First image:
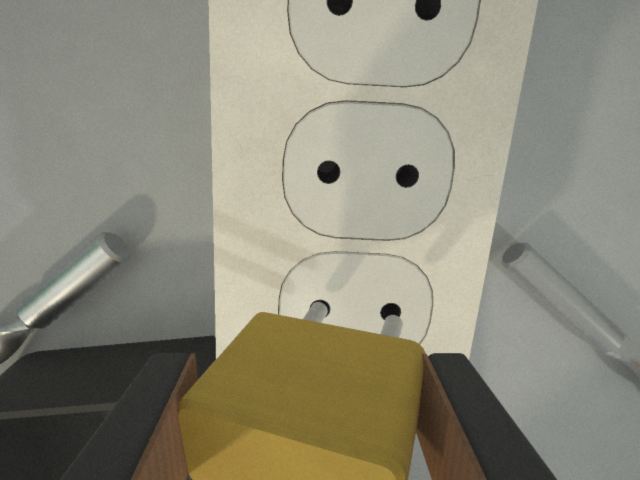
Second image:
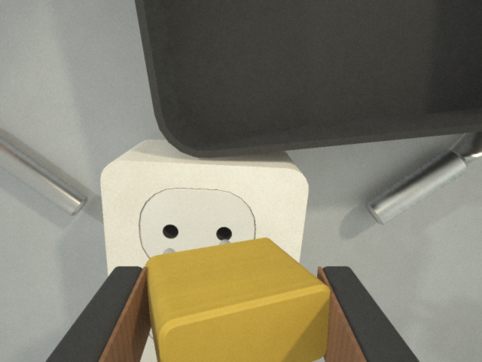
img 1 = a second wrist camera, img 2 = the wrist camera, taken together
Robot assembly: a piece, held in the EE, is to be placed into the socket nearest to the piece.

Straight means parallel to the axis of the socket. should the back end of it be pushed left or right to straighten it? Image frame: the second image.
left
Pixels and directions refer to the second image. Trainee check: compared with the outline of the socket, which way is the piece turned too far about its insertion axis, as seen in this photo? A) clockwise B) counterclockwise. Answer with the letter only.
B
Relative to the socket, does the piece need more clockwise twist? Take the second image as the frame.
Yes.
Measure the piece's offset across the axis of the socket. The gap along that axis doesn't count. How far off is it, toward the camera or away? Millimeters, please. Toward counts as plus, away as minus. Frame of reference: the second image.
-2.3 mm
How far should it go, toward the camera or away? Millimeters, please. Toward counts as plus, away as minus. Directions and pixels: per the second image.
+2.3 mm
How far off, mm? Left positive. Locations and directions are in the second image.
-1.2 mm
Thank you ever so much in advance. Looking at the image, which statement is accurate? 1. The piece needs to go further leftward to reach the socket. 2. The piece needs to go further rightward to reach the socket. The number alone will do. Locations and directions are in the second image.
1
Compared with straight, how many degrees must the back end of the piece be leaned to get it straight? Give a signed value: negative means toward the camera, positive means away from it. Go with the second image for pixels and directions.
+10°
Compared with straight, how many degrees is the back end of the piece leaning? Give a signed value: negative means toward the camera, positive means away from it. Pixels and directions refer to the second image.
-10°
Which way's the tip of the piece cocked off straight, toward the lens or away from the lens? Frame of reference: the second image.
Away
